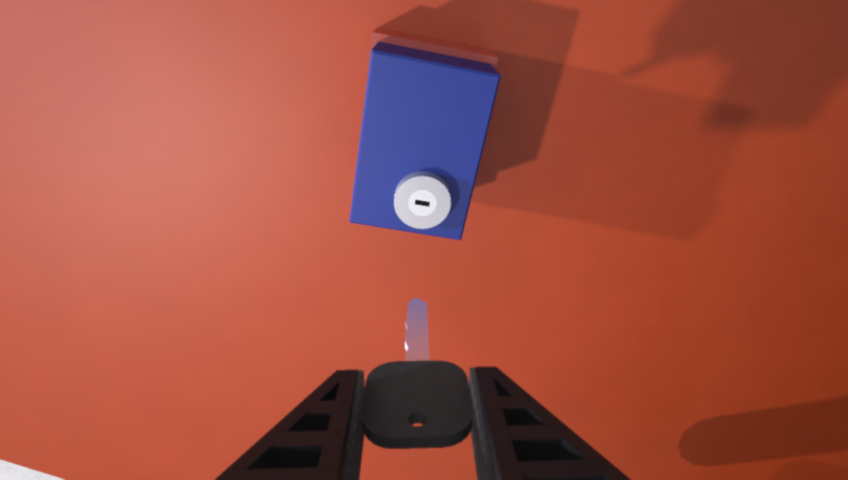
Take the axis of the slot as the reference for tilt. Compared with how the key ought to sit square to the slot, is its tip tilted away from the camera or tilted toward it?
Away from the camera

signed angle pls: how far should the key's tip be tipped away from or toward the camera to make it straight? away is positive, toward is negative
-2°

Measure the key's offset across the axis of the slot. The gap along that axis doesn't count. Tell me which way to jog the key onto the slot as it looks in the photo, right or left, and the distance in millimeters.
Right, 2.5 millimeters

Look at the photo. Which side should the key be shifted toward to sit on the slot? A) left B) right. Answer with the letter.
B

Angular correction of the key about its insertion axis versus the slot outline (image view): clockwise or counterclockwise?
clockwise

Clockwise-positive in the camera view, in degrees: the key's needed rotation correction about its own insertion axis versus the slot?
11°

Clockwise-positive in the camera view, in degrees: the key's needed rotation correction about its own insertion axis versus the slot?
11°

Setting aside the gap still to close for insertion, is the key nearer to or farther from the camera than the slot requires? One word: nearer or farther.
farther

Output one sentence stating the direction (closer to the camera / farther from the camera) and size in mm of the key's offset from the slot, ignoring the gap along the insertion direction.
The key is 1.3 mm farther from the camera.
